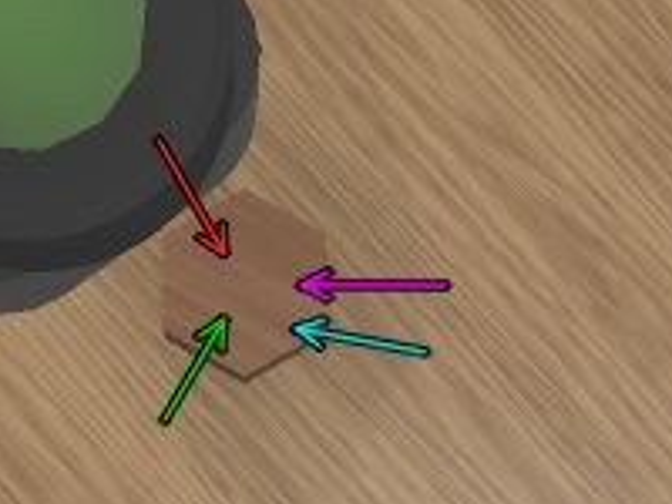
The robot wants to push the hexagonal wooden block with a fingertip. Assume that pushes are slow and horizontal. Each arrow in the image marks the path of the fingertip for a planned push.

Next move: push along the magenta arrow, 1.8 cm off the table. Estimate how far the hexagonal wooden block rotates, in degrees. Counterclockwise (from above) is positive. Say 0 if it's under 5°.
0
